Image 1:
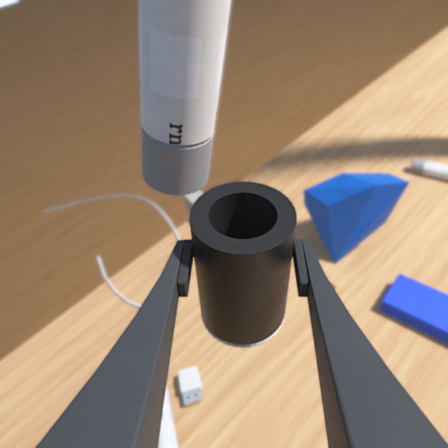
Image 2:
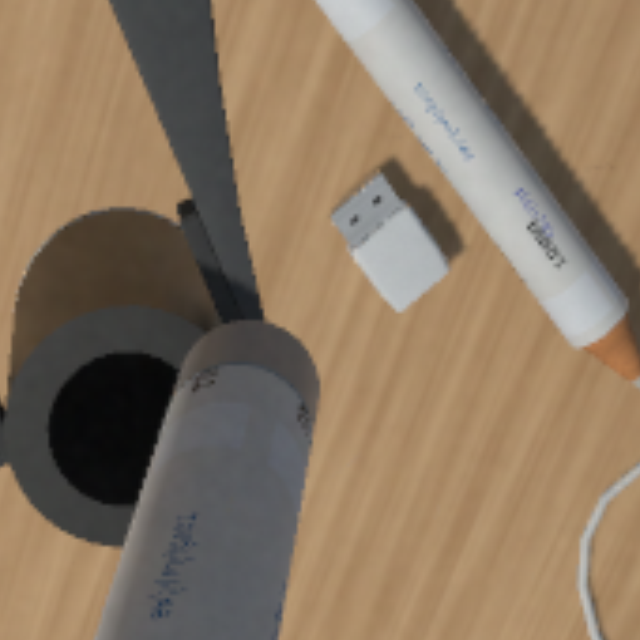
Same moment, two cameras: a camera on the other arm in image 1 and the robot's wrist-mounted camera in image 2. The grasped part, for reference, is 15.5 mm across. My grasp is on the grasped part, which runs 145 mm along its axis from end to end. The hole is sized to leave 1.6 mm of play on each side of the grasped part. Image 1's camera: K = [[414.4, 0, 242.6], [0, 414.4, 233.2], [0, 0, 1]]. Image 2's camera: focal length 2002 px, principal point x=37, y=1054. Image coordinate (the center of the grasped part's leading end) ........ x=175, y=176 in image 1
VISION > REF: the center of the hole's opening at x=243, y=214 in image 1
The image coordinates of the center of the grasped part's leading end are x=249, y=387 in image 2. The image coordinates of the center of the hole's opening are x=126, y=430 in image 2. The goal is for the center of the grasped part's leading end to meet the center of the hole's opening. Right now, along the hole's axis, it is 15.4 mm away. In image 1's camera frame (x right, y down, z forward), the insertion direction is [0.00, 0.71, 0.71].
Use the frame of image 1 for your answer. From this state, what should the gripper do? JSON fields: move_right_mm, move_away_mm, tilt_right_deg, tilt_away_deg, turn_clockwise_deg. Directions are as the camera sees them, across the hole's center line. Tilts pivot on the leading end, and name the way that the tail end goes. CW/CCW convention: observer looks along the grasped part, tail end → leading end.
{"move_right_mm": 16.3, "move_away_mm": 2.0, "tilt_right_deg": -9, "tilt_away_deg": 2, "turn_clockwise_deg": 0}
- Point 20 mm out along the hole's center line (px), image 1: x=243, y=151
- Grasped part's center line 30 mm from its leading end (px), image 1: x=182, y=51
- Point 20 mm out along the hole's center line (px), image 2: x=129, y=492
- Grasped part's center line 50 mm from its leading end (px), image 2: x=199, y=590
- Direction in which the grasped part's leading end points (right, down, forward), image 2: [0.17, -0.62, 0.77]
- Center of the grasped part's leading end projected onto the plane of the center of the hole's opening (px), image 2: x=240, y=344
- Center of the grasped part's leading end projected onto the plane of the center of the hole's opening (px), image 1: x=182, y=223
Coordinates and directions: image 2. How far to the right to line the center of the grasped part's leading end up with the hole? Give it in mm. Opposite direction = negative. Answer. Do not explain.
-14.4
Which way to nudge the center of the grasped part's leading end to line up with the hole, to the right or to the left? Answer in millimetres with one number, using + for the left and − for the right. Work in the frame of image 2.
14.4
